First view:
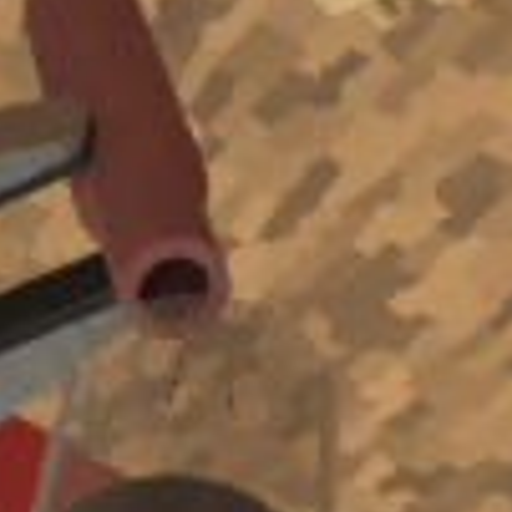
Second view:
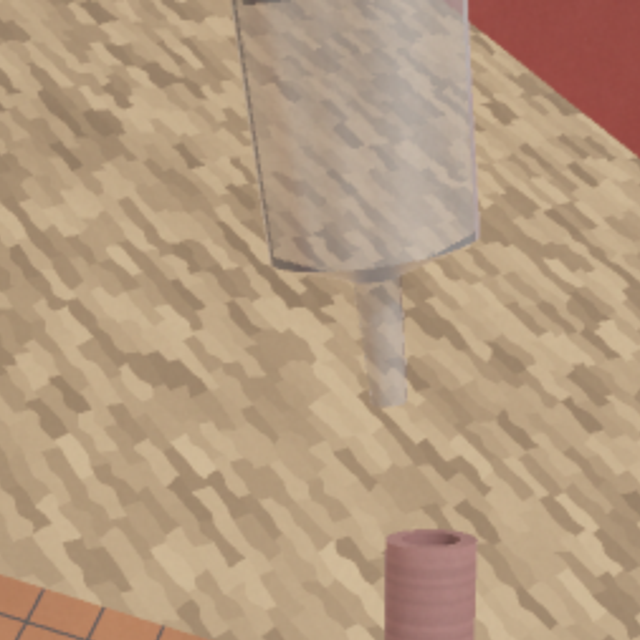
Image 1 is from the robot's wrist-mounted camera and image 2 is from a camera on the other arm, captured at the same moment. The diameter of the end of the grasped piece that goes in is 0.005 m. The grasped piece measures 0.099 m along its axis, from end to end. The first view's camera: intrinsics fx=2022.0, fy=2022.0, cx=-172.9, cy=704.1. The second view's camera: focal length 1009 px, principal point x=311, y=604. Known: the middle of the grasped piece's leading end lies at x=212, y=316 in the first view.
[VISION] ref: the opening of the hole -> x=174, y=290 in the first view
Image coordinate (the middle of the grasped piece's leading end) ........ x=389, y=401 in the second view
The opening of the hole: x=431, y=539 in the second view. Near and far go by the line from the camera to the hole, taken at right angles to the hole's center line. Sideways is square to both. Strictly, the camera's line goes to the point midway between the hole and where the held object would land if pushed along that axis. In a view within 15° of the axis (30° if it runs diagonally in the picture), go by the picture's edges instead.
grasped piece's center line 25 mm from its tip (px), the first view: x=189, y=480
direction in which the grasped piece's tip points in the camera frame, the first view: [0.21, -0.63, 0.75]
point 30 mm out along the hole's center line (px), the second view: x=436, y=254
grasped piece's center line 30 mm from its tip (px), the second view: x=358, y=99
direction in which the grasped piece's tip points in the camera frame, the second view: [0.14, 0.87, 0.48]
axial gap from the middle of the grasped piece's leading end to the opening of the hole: 14.9 mm
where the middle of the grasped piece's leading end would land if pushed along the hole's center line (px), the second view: x=388, y=533
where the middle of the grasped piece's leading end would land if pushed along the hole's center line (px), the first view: x=182, y=234
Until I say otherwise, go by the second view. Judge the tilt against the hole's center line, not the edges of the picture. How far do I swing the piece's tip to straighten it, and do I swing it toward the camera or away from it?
13°, toward the camera
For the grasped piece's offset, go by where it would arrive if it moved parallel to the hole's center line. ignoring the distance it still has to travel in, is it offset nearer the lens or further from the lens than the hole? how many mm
further from the lens, 2.6 mm
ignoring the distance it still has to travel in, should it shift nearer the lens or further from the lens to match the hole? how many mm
nearer the lens, 2.6 mm
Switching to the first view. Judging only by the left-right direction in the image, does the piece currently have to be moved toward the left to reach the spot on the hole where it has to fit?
Yes
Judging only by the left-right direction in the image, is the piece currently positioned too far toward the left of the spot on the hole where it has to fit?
No
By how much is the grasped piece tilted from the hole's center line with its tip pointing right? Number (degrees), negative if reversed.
13
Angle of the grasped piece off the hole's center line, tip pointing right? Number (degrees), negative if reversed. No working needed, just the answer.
13
